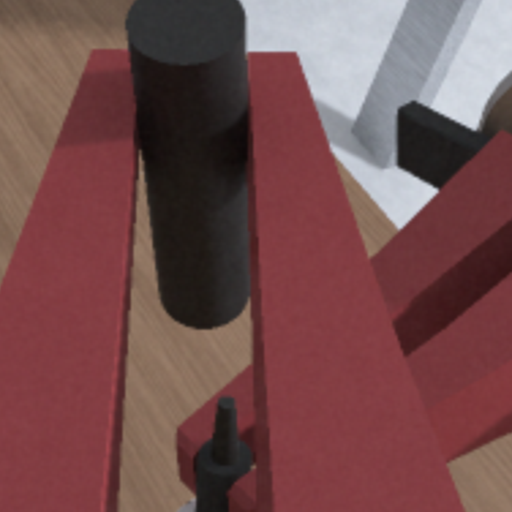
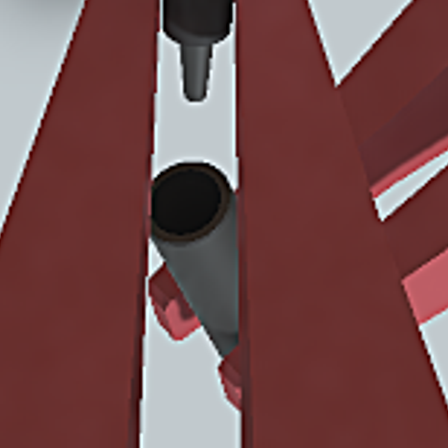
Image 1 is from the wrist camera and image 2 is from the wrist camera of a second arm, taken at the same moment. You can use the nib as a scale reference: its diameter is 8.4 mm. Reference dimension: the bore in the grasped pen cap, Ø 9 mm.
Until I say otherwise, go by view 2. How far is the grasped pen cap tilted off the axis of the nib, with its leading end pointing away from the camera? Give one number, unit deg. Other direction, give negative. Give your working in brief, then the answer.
Leading end at [185, 201]
20 mm back along its center line: [224, 275]
If it were straight, that would be at [183, 313]
The difference has a component of 31.3 px farther from the camera
At about 5.86 px/mm, that's 31.3 / 5.86 = 5.3 mm
Its back end leans asin(5.3 / 20) = 15° that way, so its leading end points closer to the camera
Answer: -15
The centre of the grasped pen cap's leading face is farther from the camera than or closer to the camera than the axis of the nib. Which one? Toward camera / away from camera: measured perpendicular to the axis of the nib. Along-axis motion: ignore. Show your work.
View 2: leading end at [185, 201], nib at [195, 95]
View 1: leading end at [204, 290], nib at [226, 401]
Let g be the gap along the axis, d the offset away from view 2's camera, and s the offset to the right in view 2
s ≈ -1.0 mm
In view 2 it looks 12.9 mm out along the axis: 0.77 g - 0.63 d = 12.9
In view 1 it looks -3.2 mm across the axis (right is positive): -0.77 d + 0.64 s = -3.2
Solving: g = 19.5 mm, d = 3.3 mm
Answer: Farther
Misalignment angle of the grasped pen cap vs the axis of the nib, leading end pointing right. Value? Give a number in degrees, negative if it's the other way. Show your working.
Leading end at [185, 201]
20 mm back along its center line: [224, 275]
If it were straight, that would be at [183, 313]
The difference has a component of 40.3 px right
At about 7.56 px/mm, that's 40.3 / 7.56 = 5.3 mm
Its back end leans asin(5.3 / 20) = 15° that way, so its leading end points left
Answer: -15
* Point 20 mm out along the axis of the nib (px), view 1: [229, 280]
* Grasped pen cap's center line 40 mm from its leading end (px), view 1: [190, 80]
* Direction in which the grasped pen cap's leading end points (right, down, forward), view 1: [0.04, 0.68, 0.73]
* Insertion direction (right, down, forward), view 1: [-0.01, 0.90, 0.43]
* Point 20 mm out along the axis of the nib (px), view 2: [192, 224]
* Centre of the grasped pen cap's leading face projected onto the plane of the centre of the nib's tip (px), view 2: [187, 76]
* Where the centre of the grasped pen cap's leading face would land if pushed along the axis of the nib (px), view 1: [202, 408]
